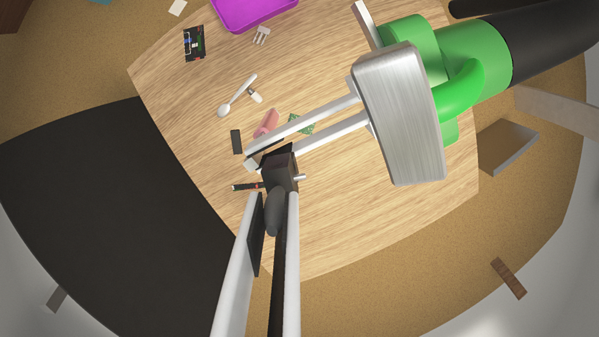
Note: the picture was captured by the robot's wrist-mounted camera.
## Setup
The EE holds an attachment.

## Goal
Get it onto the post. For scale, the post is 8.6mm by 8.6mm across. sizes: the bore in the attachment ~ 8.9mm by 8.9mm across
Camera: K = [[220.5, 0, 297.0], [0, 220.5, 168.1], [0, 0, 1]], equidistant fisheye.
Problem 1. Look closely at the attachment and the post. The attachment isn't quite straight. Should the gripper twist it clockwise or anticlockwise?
anticlockwise

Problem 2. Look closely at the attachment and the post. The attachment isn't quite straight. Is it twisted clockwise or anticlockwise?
clockwise

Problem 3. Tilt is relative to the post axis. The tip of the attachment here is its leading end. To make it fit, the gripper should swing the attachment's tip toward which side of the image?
Left

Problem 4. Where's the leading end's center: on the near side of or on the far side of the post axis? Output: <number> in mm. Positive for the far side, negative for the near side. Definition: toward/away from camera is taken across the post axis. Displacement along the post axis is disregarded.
-7.3

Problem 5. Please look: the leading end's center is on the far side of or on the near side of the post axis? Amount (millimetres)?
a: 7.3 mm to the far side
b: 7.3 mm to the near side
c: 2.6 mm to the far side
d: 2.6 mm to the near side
b

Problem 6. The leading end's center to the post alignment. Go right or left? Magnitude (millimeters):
22.1 mm left

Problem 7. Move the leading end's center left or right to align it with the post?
Left

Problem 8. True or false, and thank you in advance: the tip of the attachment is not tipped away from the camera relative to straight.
False

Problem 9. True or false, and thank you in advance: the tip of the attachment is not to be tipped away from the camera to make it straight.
True

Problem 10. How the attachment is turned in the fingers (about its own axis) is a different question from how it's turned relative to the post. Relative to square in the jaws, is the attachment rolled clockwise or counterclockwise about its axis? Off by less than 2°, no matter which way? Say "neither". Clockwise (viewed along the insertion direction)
Counterclockwise
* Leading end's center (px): (284, 164)
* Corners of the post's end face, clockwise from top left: (241, 163), (251, 157), (259, 166), (249, 173)
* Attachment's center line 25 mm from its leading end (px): (281, 181)
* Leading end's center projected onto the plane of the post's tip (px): (284, 164)
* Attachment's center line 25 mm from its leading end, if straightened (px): (282, 184)
